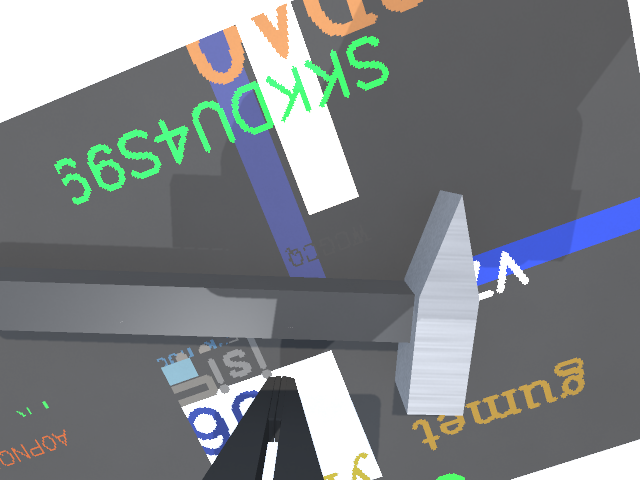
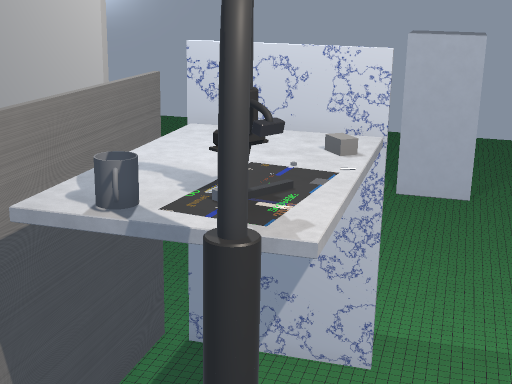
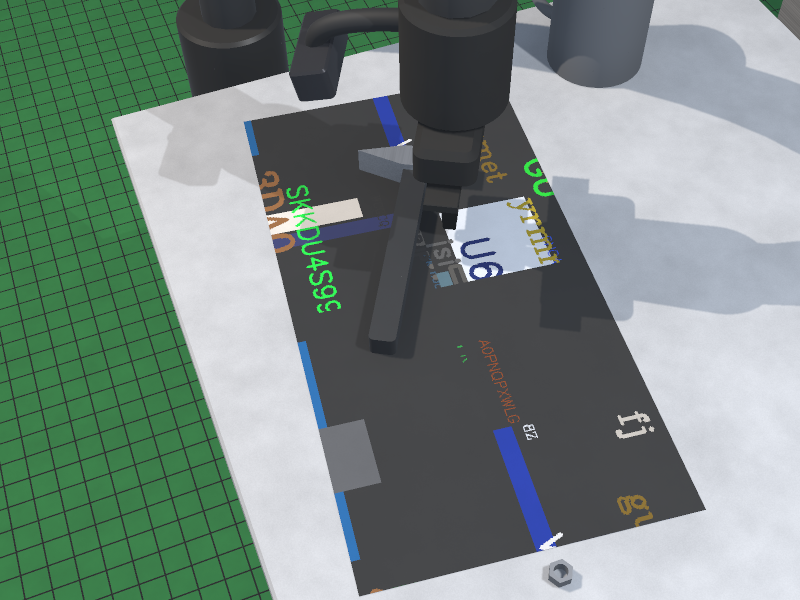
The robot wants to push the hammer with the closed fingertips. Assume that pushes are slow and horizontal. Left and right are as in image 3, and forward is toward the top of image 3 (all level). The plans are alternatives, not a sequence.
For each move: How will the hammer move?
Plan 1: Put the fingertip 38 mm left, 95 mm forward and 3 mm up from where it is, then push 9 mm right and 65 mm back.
It slides, and turns counterclockwise by about 40° (seen from above).
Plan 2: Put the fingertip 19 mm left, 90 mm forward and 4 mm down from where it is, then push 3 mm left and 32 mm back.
It slides along with almost no turn.
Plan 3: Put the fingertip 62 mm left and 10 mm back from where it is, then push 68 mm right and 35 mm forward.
It slides, and turns counterclockwise by about 60° (seen from above).
